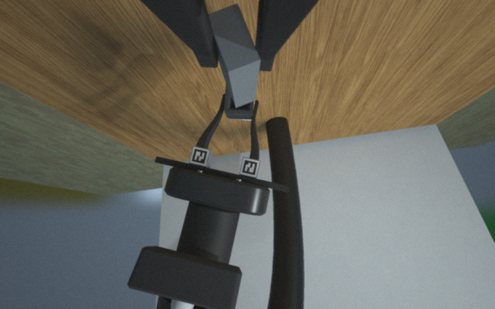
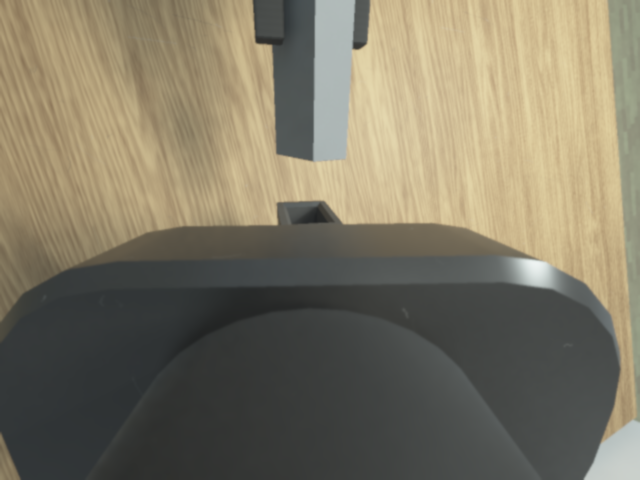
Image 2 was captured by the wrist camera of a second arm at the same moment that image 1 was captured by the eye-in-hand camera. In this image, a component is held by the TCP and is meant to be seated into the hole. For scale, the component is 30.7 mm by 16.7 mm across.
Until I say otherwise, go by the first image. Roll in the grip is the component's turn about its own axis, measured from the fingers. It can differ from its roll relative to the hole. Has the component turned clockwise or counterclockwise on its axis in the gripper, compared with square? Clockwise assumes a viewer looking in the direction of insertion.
counterclockwise
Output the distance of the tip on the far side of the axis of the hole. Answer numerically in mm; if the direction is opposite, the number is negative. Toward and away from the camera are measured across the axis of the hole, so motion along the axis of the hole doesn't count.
-6
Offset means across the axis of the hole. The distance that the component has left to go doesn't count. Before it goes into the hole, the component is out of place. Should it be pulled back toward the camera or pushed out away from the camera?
Pushed out
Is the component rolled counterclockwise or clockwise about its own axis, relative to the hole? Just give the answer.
counterclockwise
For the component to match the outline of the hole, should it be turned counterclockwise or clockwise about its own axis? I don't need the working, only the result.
clockwise
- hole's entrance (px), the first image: (239, 91)
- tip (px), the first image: (238, 86)
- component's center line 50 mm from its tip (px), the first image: (234, 52)
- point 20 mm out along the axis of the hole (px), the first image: (239, 83)
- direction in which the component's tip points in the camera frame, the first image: [0.00, 0.03, 1.00]
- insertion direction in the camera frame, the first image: [0.00, 0.03, 1.00]
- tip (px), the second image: (309, 156)
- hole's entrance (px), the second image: (306, 211)
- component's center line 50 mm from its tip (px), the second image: (309, 18)
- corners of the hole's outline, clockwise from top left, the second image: (286, 204), (317, 203), (330, 221), (292, 223)
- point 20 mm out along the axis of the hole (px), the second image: (306, 171)
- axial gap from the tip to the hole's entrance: 27 mm
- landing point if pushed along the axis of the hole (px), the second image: (308, 215)
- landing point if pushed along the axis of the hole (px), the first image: (239, 97)
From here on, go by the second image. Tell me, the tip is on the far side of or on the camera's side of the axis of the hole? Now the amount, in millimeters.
camera's side, 6 mm
